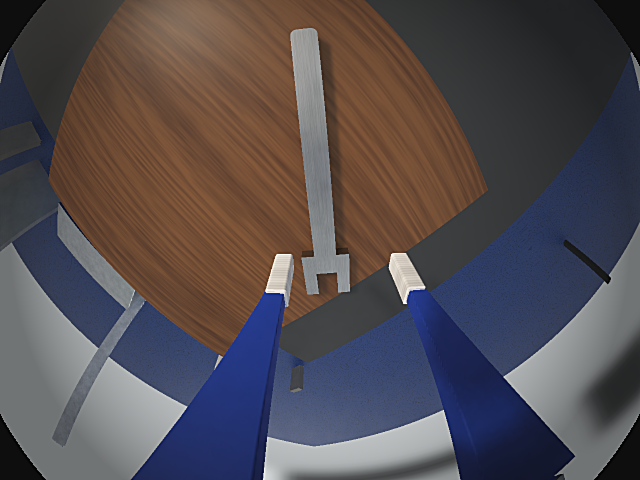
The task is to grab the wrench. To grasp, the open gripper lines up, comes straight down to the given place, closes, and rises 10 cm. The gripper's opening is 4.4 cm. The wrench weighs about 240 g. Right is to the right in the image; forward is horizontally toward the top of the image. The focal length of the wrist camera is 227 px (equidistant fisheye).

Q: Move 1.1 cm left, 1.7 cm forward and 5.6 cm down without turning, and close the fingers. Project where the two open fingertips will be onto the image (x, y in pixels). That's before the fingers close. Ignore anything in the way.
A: (284, 190) and (353, 190)

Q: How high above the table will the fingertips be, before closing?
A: 0.5 cm

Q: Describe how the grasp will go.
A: It's held firmly, and lifts cleanly.
